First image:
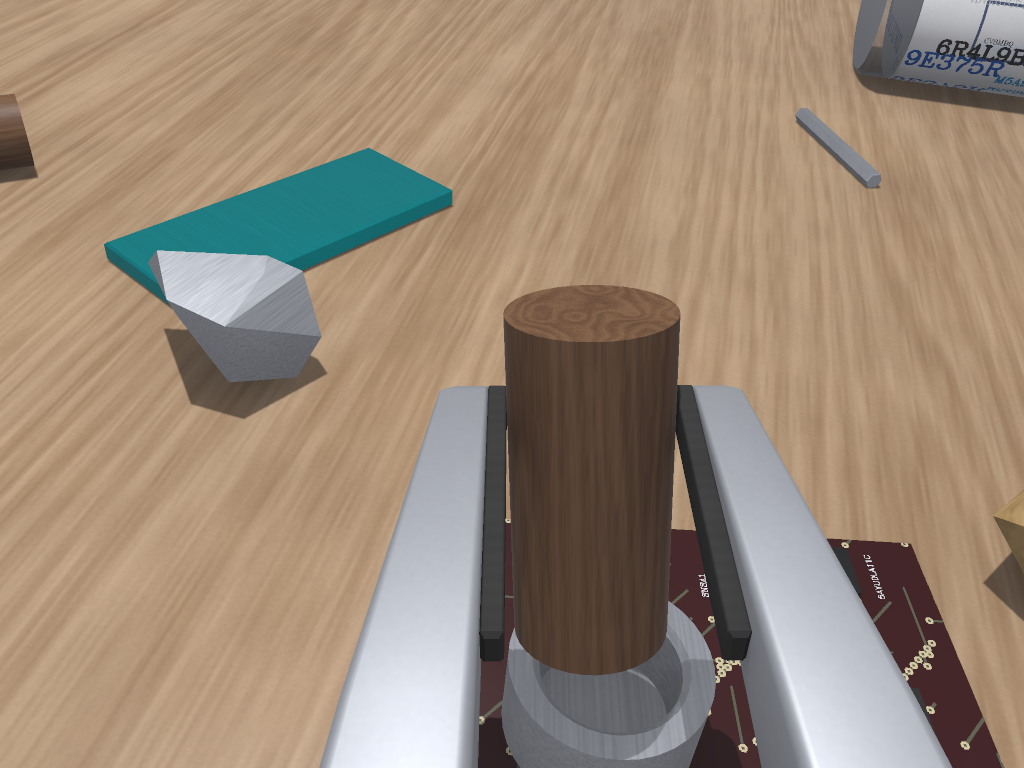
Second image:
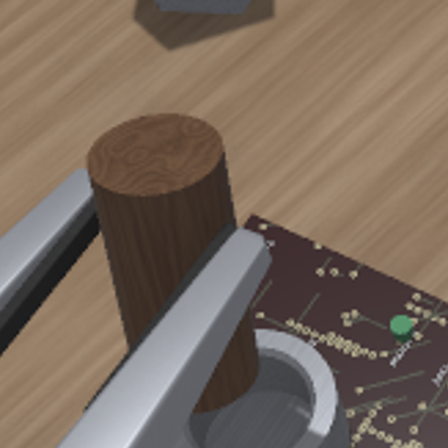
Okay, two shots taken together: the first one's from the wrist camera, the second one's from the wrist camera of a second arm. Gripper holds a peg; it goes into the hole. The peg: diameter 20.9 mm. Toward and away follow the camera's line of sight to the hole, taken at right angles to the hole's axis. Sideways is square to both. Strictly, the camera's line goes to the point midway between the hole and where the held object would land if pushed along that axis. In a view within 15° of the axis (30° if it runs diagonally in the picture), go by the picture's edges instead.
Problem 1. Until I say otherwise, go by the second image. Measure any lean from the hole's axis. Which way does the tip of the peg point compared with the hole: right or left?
Left
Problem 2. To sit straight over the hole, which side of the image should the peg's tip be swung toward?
Right
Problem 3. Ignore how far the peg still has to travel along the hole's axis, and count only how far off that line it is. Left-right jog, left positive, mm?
-5 mm
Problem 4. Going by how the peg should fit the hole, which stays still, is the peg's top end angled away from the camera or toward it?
The top end is angled 14 degrees away from the camera.
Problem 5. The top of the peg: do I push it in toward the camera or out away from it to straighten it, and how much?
In toward the camera, 14 degrees
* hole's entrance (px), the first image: [611, 661]
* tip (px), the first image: [590, 623]
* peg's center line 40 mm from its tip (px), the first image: [591, 353]
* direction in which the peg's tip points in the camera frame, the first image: [0.03, 0.92, 0.39]
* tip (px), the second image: [198, 370]
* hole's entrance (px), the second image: [248, 406]
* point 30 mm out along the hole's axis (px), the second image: [209, 314]
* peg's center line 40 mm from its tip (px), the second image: [160, 181]
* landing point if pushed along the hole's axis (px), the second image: [214, 408]
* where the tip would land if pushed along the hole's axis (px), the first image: [579, 677]
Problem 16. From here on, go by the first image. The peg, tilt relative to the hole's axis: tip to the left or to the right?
right
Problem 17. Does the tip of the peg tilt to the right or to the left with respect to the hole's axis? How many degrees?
right, 10 degrees
